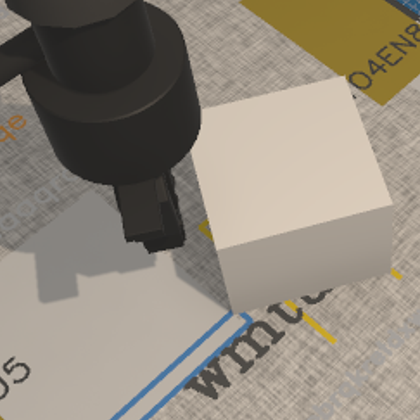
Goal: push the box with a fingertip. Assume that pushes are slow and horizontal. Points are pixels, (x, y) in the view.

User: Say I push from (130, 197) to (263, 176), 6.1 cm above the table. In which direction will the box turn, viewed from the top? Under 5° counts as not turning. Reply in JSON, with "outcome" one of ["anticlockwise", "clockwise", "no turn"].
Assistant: {"outcome": "no turn"}
